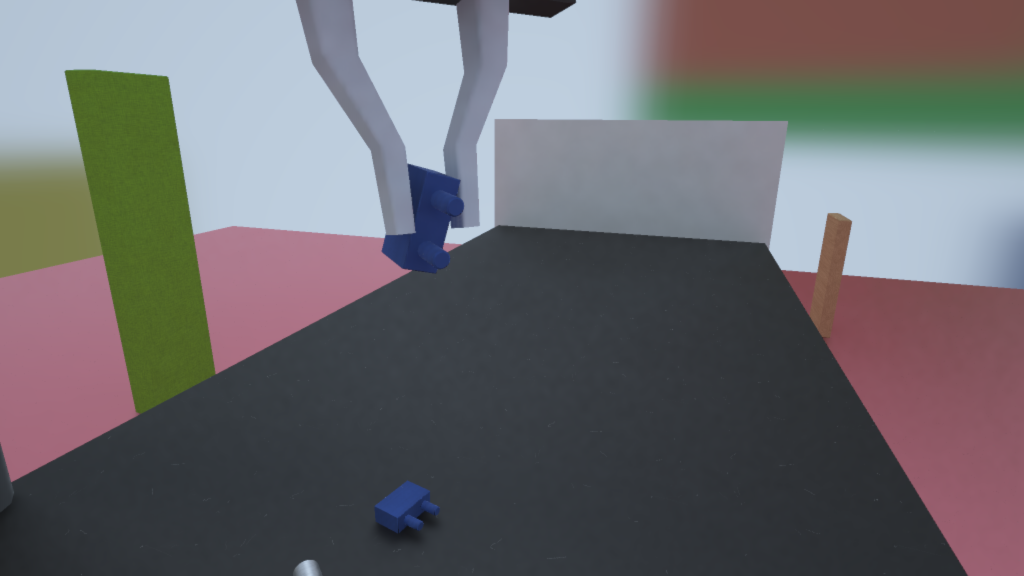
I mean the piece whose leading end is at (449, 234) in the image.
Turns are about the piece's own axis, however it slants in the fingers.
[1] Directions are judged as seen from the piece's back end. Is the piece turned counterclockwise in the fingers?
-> Yes
